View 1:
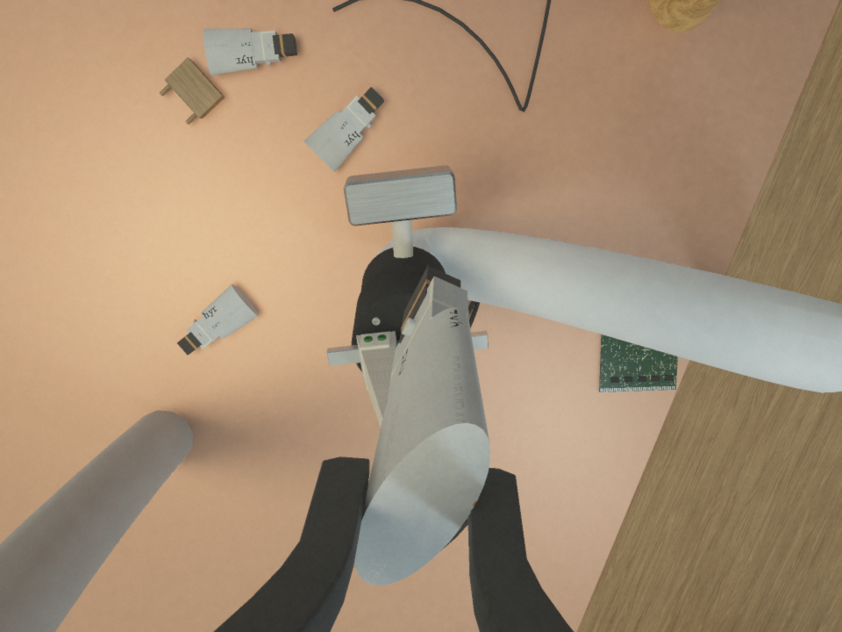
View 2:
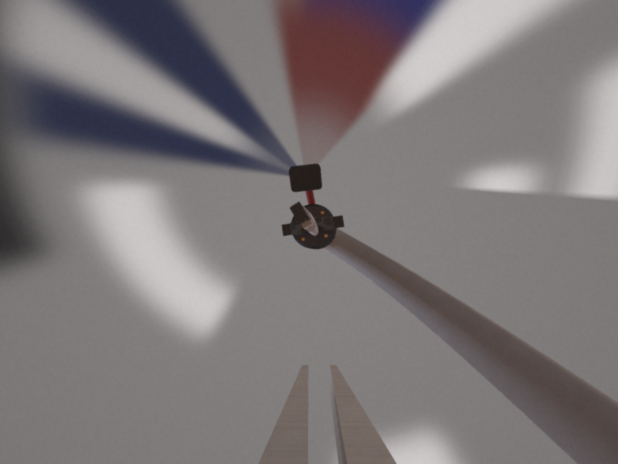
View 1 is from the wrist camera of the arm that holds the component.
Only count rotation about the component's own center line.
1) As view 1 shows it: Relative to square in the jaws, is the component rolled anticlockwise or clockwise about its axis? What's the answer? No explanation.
clockwise
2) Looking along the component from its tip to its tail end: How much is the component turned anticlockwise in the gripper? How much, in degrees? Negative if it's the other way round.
+22
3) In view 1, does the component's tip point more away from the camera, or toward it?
away
